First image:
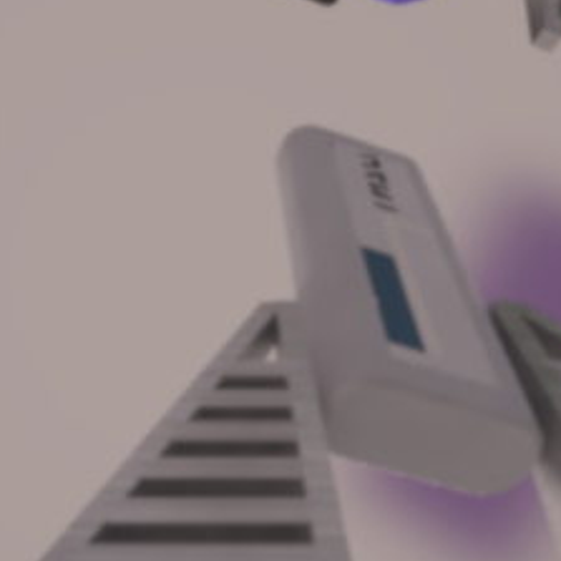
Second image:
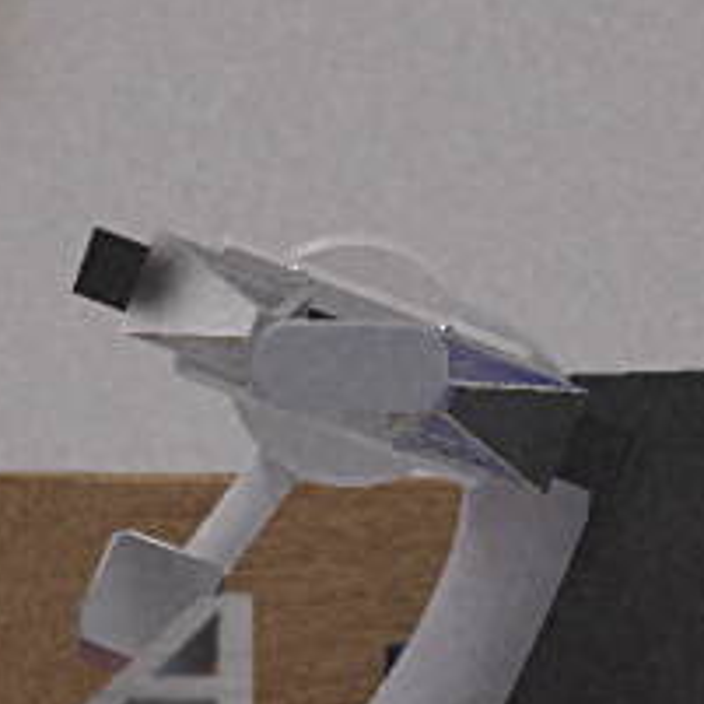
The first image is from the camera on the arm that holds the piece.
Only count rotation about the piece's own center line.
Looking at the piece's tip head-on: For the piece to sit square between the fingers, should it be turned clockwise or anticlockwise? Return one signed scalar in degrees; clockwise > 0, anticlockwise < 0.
+20
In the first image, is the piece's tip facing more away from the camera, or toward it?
away
